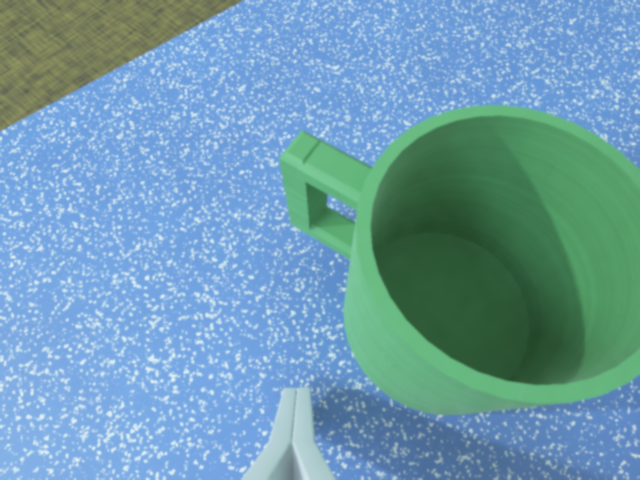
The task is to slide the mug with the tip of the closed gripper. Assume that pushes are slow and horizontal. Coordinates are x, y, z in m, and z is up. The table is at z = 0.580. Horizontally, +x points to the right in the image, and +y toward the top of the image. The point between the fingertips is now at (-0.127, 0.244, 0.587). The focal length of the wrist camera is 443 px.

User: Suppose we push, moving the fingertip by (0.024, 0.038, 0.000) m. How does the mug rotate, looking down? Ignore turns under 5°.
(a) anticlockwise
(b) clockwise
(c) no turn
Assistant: b

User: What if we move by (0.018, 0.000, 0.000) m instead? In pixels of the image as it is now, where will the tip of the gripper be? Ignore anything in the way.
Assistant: (350, 407)
